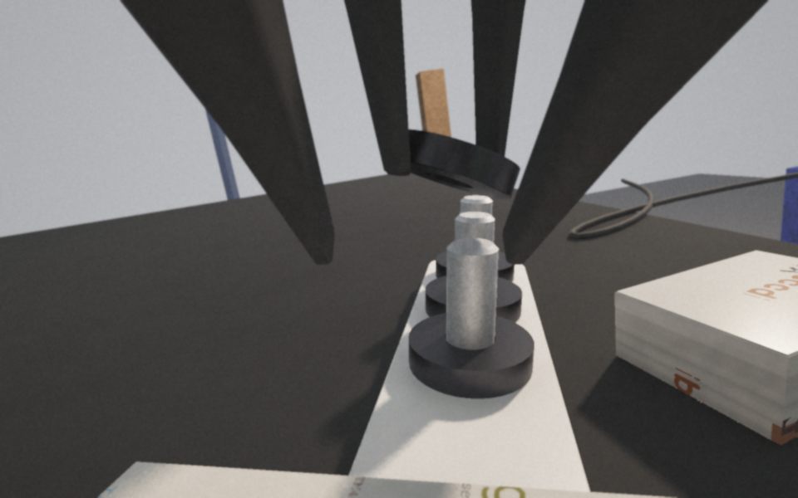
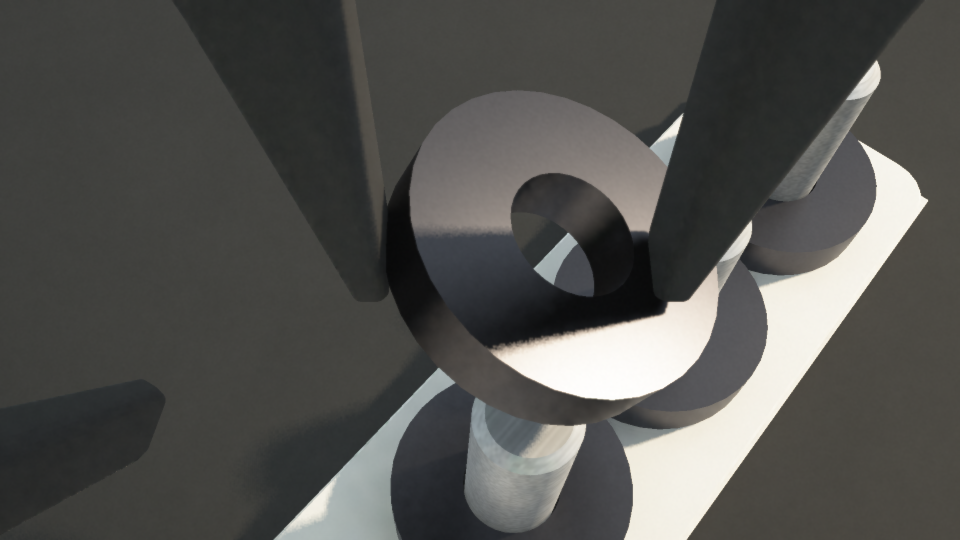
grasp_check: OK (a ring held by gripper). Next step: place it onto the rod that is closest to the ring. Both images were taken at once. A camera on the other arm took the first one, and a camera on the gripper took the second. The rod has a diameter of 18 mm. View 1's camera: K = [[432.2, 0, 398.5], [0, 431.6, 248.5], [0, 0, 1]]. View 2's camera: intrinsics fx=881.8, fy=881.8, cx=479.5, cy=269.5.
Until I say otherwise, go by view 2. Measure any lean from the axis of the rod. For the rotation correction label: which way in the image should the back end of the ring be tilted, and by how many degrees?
Left, 21°
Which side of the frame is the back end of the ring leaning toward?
Right
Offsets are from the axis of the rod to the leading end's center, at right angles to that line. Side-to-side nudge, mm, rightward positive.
3.6 mm
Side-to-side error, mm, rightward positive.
-3.6 mm
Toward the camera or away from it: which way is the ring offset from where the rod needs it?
Away
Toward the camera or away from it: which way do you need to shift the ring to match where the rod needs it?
Toward
